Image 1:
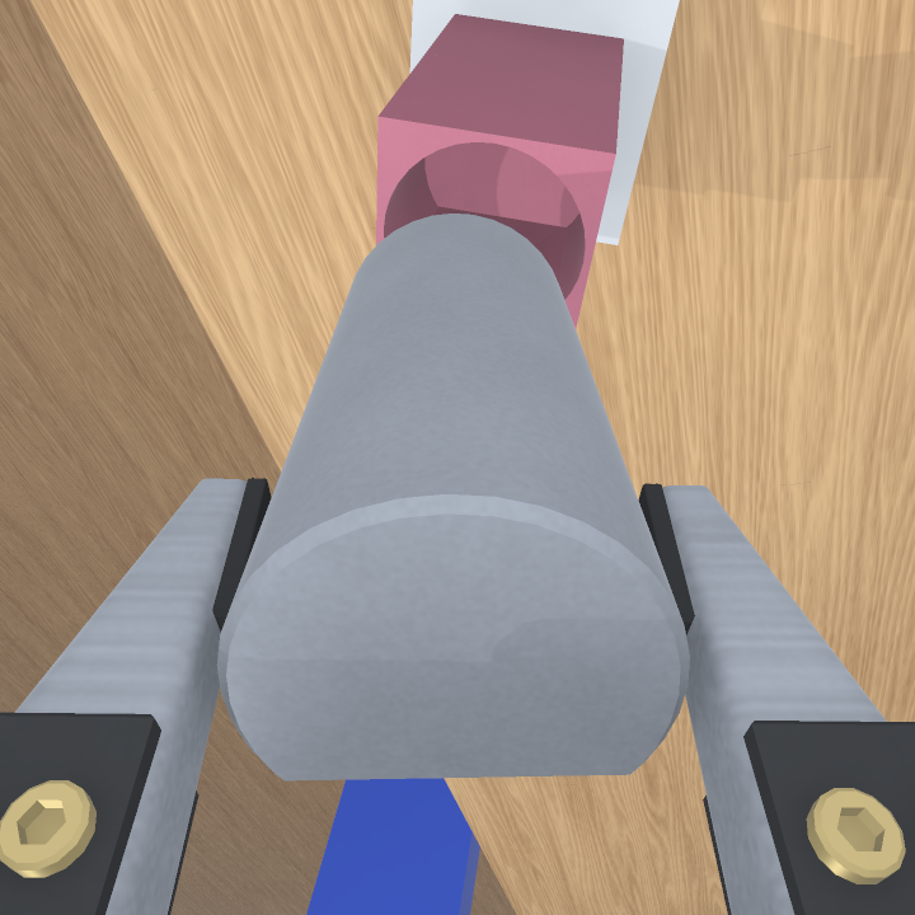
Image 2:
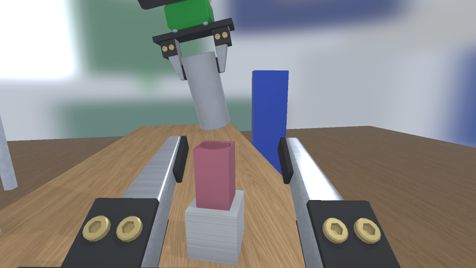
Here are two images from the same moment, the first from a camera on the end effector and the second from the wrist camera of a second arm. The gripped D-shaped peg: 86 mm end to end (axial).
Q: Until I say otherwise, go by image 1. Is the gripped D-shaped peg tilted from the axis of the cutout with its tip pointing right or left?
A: Left

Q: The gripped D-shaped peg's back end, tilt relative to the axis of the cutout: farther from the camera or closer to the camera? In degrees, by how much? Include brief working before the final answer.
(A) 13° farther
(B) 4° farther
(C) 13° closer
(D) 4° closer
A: If it were straight, the gripped D-shaped peg would be seen about 34° from end-on
It's seen about 21° from end-on
Its back end leans 34 - 21 = 13° closer to the camera, so its tip points farther from the camera
So: C

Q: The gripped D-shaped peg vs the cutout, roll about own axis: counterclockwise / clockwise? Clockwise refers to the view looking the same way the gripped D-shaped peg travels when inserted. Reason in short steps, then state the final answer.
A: Across its tip, its midline runs from (353, 325) to (557, 321)
Matched to the cutout, that would run from (352, 313) to (556, 333)
So it's rolled about 7° counterclockwise
So: Counterclockwise
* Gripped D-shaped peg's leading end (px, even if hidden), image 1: (455, 323)
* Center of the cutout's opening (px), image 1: (482, 246)
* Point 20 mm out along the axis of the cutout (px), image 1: (465, 296)
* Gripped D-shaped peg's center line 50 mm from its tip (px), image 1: (454, 470)
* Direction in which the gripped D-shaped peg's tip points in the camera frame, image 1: [0.00, -0.52, 0.86]
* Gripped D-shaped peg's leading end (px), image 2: (215, 124)
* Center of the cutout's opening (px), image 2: (215, 144)
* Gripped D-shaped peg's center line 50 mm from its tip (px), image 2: (205, 85)
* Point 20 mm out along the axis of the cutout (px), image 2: (214, 129)
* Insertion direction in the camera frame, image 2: [0.01, 0.98, 0.21]
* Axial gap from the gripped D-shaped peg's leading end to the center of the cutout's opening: 26.6 mm
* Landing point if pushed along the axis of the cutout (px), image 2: (216, 144)
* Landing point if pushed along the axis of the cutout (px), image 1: (478, 253)

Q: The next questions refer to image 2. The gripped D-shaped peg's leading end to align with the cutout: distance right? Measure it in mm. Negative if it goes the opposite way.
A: -1.0

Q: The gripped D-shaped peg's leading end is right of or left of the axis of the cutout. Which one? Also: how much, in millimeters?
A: Right, 1.0 mm

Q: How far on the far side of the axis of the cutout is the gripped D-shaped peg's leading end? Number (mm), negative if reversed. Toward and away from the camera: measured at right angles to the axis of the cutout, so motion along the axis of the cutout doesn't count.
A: +1.5

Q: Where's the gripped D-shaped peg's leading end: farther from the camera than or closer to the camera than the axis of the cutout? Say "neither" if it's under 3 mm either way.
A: neither
